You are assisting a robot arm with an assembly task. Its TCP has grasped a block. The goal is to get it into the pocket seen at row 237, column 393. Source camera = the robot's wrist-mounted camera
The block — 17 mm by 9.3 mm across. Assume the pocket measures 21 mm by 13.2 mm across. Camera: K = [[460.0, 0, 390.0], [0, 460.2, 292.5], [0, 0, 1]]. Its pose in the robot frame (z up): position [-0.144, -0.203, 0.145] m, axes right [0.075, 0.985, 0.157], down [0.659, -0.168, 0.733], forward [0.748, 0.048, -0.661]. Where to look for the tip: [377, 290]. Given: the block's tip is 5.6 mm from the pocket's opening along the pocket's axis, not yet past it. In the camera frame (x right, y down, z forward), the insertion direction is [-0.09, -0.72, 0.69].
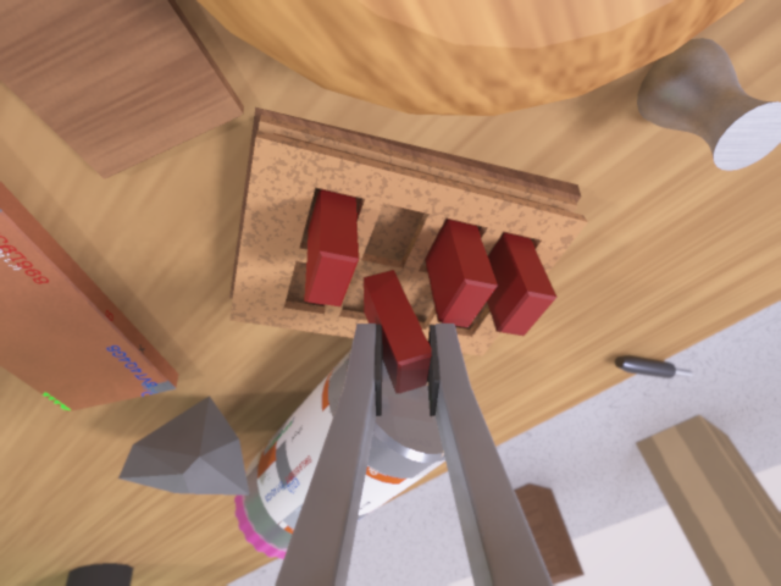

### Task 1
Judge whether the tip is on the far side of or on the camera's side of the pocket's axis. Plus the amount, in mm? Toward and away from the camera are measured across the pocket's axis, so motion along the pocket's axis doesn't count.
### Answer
far side, 14.7 mm

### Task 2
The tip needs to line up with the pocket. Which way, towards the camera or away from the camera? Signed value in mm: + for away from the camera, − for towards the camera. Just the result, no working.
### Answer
-14.7

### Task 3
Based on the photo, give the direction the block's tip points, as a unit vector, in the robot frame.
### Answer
[-0.08, -0.17, -0.98]

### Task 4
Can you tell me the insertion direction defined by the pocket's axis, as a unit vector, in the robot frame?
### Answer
[0.03, 0.07, -1.00]

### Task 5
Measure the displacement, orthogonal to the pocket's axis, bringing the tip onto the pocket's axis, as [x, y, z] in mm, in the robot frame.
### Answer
[-14.6, 6.4, 0.0]

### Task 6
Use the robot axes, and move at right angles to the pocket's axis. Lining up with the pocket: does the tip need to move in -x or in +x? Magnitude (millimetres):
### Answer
-x, 14.6 mm

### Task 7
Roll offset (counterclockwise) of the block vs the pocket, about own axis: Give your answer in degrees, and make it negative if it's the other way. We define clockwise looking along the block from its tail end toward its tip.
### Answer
19

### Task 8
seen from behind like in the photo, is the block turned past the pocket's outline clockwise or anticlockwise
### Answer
anticlockwise

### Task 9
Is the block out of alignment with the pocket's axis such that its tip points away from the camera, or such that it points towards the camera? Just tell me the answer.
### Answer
towards

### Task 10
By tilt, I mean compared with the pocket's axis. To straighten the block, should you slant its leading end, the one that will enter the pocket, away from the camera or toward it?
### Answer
away

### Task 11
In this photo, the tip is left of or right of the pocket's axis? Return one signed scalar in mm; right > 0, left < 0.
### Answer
-6.4

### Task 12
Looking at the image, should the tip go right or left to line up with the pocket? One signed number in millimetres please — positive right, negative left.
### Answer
6.4
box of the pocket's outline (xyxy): [360, 203, 429, 268]
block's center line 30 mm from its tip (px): [414, 376]
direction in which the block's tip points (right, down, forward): [-0.33, -0.74, 0.58]
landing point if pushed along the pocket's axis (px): [376, 277]
